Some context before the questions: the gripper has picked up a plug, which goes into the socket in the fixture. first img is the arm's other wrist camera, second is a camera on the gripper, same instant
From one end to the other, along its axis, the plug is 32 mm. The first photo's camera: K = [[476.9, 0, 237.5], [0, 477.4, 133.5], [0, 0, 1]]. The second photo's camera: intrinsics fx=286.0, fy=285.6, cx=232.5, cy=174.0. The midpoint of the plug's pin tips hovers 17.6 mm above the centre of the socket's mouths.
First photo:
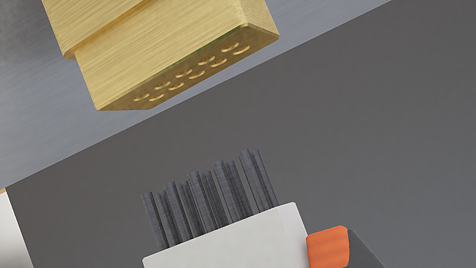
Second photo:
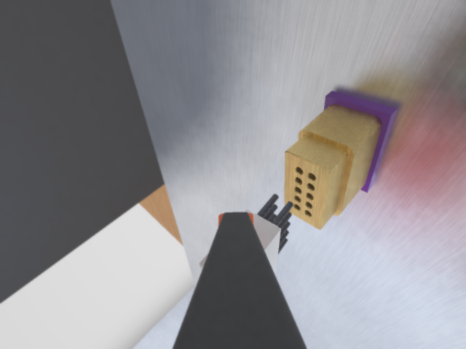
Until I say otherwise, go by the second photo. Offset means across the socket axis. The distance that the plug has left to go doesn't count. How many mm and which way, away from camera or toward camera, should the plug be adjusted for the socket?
5.4 mm away from the camera.

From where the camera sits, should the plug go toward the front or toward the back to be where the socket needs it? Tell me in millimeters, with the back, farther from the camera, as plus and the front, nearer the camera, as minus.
+5.4 mm

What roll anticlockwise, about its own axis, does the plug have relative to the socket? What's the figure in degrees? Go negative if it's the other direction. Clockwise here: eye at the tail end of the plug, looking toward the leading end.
-4.3

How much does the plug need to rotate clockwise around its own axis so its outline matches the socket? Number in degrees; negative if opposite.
-4.3

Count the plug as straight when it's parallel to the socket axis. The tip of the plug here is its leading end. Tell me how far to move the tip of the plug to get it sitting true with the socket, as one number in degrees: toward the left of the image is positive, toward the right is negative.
-5.0°

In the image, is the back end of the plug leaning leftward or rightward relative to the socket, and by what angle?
Rightward, 5.0°

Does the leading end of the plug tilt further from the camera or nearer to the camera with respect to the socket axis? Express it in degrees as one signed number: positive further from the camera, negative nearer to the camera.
2.3
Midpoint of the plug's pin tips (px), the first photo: [198, 172]
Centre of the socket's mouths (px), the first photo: [190, 74]
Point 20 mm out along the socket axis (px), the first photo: [231, 173]
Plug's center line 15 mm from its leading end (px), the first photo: [227, 253]
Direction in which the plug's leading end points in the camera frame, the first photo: [-0.35, -0.92, 0.19]
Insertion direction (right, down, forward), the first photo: [-0.39, -0.92, 0.11]
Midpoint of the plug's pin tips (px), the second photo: [281, 219]
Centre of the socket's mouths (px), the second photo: [303, 193]
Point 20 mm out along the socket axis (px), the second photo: [270, 228]
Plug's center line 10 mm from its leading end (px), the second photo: [264, 240]
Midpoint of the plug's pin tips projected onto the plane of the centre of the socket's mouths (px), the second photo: [310, 187]
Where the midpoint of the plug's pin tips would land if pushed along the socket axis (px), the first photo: [163, 84]

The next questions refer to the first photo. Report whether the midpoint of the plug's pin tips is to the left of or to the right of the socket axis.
Left
